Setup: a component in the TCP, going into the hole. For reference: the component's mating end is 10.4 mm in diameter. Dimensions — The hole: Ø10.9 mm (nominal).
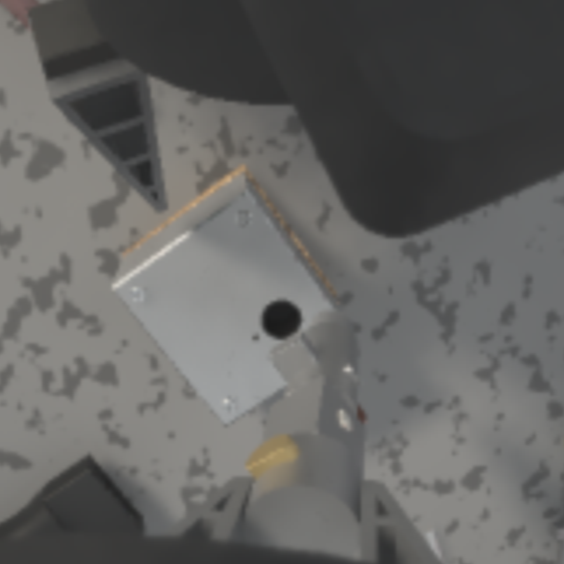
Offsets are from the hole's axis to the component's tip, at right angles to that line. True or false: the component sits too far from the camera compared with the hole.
False

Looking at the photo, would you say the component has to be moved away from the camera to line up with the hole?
Yes

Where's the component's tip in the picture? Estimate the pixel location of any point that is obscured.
[331, 329]

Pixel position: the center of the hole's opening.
[281, 319]

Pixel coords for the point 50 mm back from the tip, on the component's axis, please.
[317, 425]

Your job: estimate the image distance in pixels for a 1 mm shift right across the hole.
3.6

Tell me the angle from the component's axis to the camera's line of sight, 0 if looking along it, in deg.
21°

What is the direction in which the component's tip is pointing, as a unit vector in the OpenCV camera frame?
[0.01, -0.18, 0.98]

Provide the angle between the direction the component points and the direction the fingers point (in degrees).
0°

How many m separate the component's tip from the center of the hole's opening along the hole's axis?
Hard to tell from this far: roughly 0.0190 to 0.0410 m. A closer look would help.

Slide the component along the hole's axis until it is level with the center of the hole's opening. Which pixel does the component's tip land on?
[316, 293]

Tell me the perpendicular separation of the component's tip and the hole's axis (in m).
0.0120 m
